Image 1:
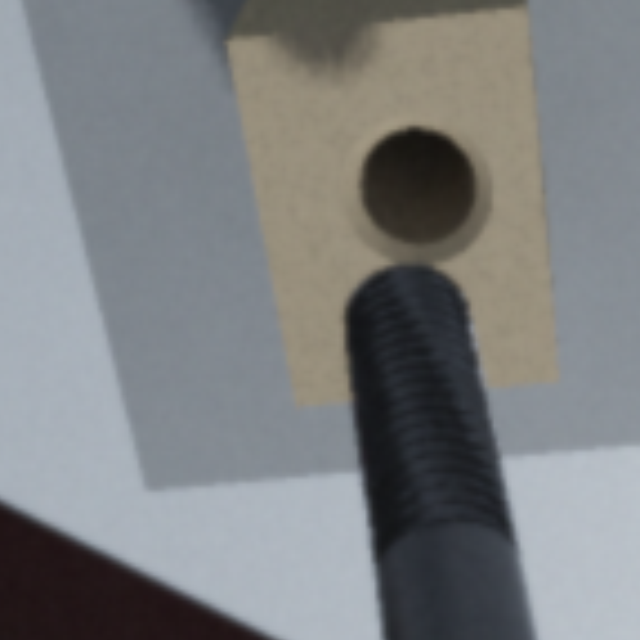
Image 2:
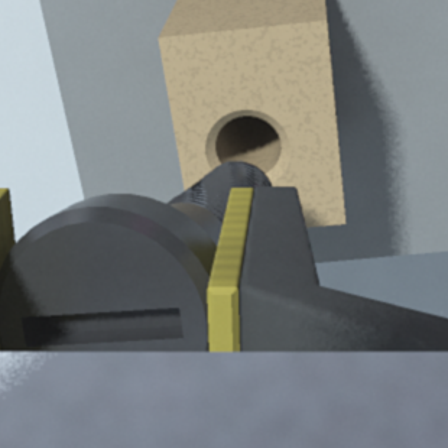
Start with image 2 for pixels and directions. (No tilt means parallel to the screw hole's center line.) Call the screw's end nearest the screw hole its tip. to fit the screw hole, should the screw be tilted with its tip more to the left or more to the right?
left
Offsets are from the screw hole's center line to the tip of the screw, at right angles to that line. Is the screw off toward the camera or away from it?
toward
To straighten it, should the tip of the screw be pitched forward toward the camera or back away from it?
The tip should be pitched forward toward the camera.
